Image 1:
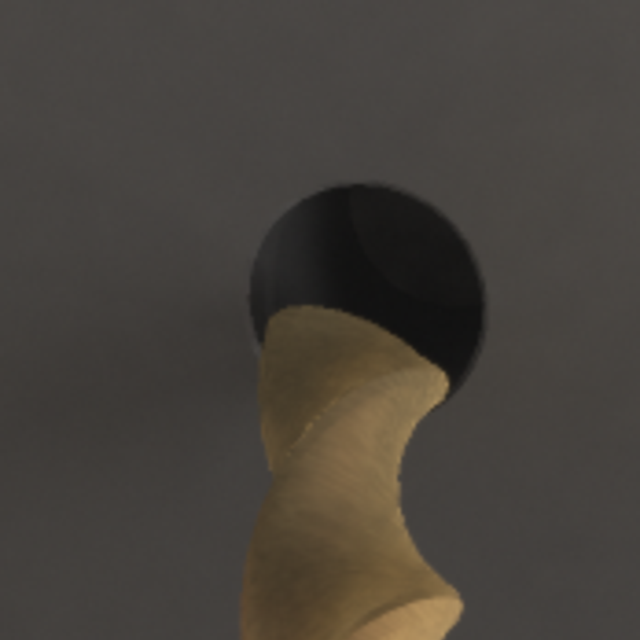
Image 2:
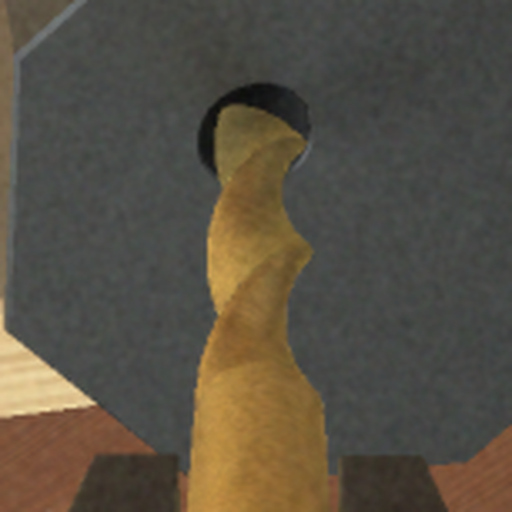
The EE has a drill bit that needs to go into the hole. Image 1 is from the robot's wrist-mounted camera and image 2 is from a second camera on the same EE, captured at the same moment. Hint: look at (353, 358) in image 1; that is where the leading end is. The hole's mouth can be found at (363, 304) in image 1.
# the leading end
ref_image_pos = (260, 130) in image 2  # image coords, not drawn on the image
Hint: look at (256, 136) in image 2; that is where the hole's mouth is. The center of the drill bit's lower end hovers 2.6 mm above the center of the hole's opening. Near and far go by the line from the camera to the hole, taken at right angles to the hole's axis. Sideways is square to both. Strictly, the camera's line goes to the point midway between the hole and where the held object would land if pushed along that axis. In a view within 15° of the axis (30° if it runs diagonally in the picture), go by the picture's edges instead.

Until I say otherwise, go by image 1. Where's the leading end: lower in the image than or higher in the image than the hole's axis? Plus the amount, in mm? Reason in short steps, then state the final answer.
Leading end at (353, 358), hole at (363, 304)
Gap along the axis ≈ 2.6 mm
Pushed straight in, it lands at (364, 345)
Its miss has a component of 41.1 px down in the image
Scale that way ≈ 18.73 px/mm
Offset = 41.1 / 18.73 = 2.2 mm
Answer: lower, 2.2 mm
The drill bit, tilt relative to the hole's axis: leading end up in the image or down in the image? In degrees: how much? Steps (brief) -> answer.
Leading end at (353, 358)
20 mm back along its center line: (352, 528)
If it were straight, that would be at (255, 474)
The difference has a component of 51.3 px down in the image
At about 21.4 px/mm, that's 51.3 / 21.4 = 2.4 mm
Its back end leans asin(2.4 / 20) = 7° that way, so its leading end points up in the image
Answer: up, 7 degrees
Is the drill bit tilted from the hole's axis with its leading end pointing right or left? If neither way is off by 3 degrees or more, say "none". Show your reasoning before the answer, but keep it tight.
Leading end at (353, 358)
20 mm back along its center line: (352, 528)
If it were straight, that would be at (255, 474)
The difference has a component of 93.7 px right
At about 21.31 px/mm, that's 93.7 / 21.31 = 4.4 mm
Its back end leans asin(4.4 / 20) = 13° that way, so its leading end points left
Answer: left
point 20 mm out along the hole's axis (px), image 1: (268, 411)
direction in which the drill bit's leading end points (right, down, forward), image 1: [0.01, -0.20, 0.98]
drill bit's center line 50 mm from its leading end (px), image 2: (259, 389)
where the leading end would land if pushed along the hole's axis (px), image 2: (255, 118)
